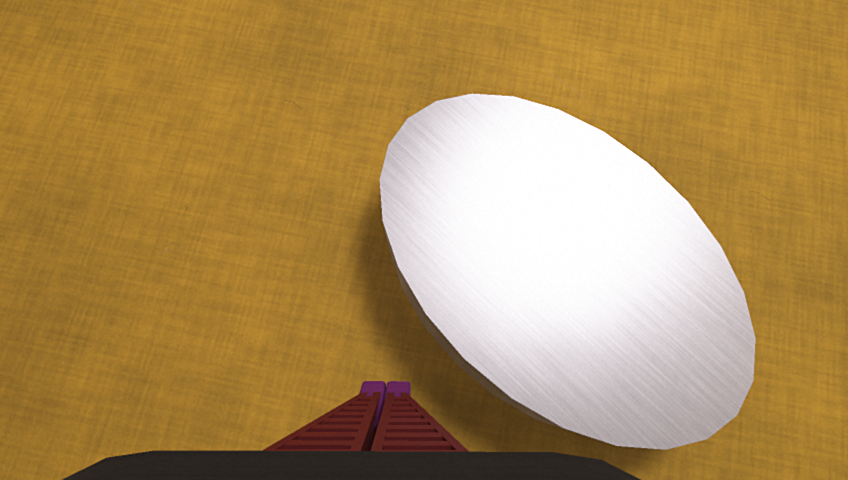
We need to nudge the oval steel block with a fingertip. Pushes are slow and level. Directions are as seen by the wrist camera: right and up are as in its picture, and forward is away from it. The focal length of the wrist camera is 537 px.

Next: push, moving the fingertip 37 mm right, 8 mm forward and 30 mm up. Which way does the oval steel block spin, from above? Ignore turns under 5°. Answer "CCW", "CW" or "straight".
straight
